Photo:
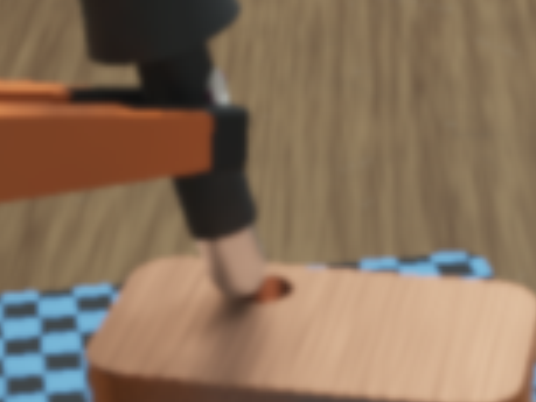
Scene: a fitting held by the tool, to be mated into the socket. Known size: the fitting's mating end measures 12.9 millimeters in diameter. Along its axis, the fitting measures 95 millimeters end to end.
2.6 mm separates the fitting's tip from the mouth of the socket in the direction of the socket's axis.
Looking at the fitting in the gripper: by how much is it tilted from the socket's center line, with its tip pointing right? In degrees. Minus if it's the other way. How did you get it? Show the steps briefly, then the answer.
Tip at (242, 284)
50 mm back along its center line: (173, 62)
If it were straight, that would be at (231, 53)
The difference has a component of 58.8 px left
At about 5.11 px/mm, that's 58.8 / 5.11 = 11.5 mm
Its upper end leans asin(11.5 / 50) = 13° that way, so its tip points right
Answer: 13
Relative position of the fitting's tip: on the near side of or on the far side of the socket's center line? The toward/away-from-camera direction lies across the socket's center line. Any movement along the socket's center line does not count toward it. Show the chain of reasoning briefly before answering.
Tip at (242, 284), socket at (262, 288)
Gap along the axis ≈ 2.6 mm
Pushed straight in, it lands at (242, 295)
Its miss has a component of 6.4 px to the near side
Scale that way ≈ 2.18 px/mm
Offset = 6.4 / 2.18 = 2.9 mm
Answer: near side
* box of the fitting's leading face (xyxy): [220, 273, 264, 296]
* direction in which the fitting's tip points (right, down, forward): [0.26, 0.75, 0.61]
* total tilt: 13°
